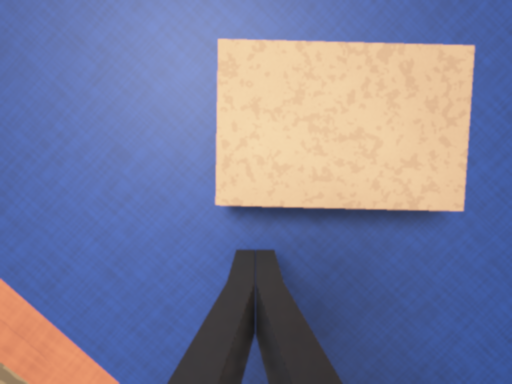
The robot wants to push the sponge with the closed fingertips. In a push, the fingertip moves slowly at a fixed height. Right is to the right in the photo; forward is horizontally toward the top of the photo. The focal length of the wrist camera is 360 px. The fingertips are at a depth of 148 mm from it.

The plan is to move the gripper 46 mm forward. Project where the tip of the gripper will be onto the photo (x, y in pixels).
[256, 162]

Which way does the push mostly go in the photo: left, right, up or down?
up

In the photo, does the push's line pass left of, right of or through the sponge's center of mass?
Left of it

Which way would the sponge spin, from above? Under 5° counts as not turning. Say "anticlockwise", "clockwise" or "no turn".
clockwise
